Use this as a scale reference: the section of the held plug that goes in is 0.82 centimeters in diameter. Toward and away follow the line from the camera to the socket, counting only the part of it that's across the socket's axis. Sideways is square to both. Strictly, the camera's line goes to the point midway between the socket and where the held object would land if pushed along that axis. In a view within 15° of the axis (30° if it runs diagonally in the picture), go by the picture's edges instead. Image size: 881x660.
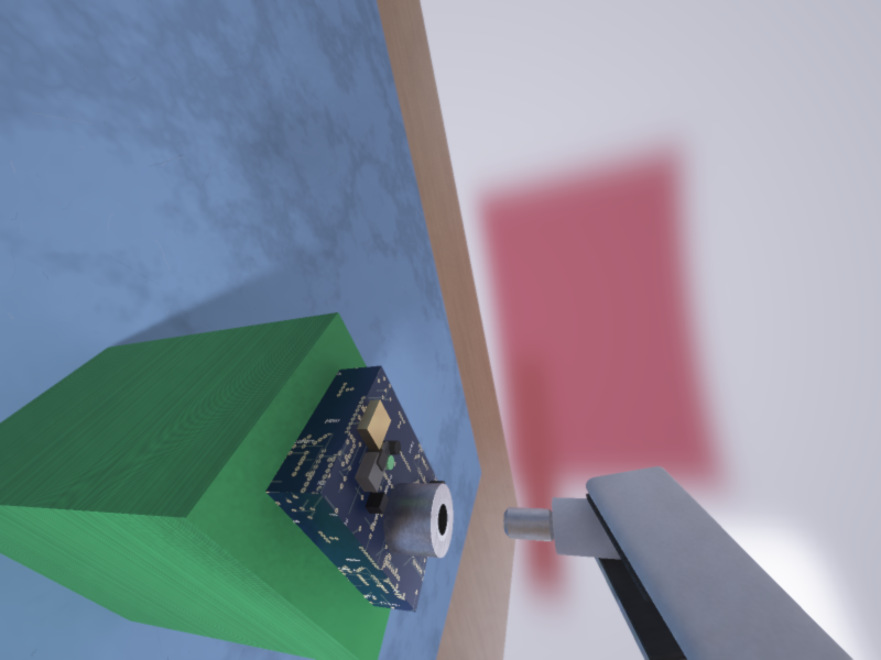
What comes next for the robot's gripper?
It's lined up and straight, so guide it straight in.
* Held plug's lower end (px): x=505, y=522
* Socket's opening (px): x=442, y=519
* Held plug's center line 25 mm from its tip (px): x=597, y=527
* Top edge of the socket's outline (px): x=443, y=503
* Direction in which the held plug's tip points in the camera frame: [-0.94, 0.11, 0.32]
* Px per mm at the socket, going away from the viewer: 1.1
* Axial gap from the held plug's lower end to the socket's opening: 19.5 mm
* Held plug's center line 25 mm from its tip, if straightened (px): x=597, y=527
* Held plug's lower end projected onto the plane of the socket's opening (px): x=442, y=519
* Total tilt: 0°
